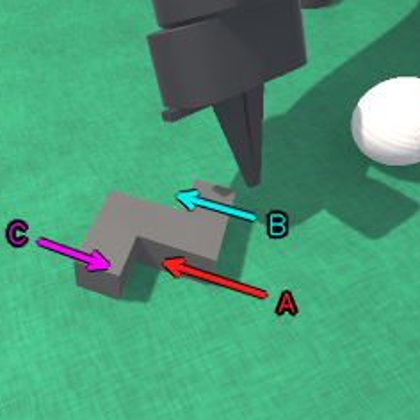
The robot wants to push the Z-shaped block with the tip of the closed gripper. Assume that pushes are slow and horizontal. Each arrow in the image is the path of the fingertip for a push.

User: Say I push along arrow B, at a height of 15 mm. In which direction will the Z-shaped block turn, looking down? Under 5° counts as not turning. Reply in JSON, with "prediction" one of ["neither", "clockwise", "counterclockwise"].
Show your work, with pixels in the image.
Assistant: The push goes from [253, 217] to [180, 196].
In the image, it goes mostly left.
The center of mass is at [158, 236].
The push's line passes above the center of mass.
Pushing left, above the center of mass, turns it counterclockwise.
Answer: {"prediction": "counterclockwise"}
